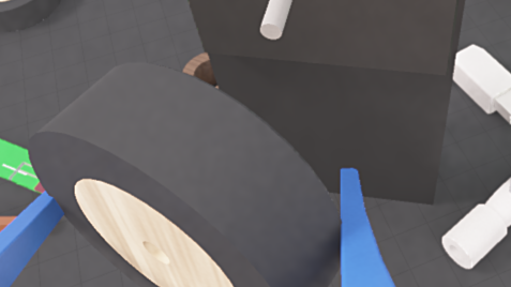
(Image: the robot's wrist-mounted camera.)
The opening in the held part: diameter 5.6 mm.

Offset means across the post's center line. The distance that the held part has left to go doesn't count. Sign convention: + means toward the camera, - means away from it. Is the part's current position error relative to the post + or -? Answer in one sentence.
The error is +.
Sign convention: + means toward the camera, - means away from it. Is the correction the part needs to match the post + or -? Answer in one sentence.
The correction is -.
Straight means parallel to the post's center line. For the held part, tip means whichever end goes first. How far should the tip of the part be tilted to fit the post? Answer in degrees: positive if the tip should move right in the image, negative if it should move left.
-21°
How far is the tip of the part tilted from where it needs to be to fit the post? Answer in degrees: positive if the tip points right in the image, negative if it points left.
+21°
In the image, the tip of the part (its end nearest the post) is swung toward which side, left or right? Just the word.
right
